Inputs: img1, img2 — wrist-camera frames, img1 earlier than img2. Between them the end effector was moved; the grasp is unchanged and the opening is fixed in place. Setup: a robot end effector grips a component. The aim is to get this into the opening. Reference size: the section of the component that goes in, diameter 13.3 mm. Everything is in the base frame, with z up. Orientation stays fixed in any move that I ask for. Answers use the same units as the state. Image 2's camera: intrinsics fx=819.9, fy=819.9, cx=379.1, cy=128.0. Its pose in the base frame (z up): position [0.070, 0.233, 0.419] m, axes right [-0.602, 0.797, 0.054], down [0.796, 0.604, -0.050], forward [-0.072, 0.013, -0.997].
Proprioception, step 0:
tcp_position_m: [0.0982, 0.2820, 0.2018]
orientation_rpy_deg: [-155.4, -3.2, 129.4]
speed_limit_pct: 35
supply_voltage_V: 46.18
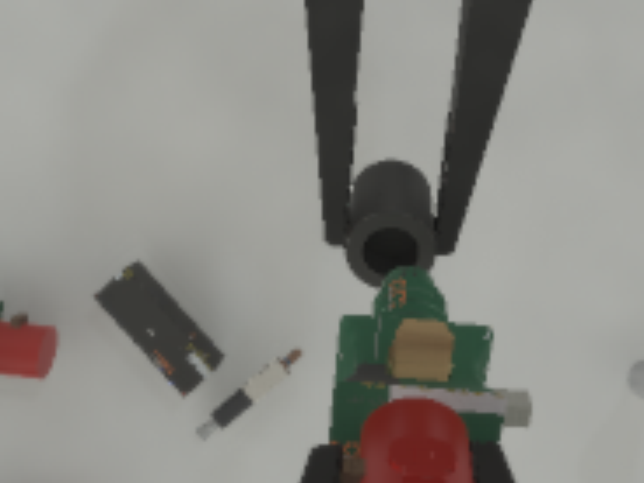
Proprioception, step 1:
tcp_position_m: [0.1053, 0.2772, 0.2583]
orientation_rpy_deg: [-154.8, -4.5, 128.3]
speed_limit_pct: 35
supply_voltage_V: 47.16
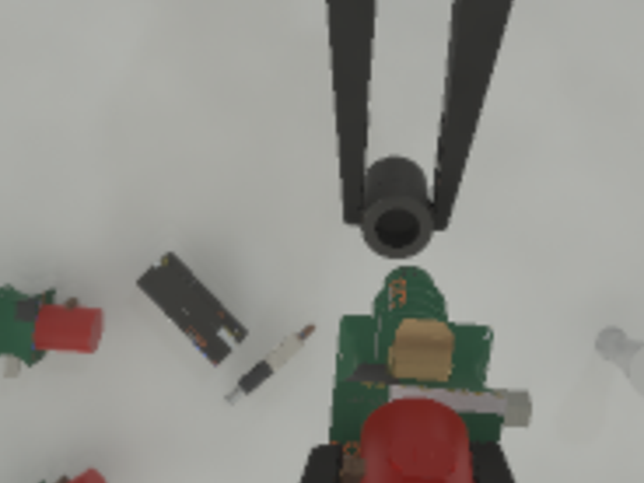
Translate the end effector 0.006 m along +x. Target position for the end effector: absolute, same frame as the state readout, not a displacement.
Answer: [0.1113, 0.2772, 0.2583]
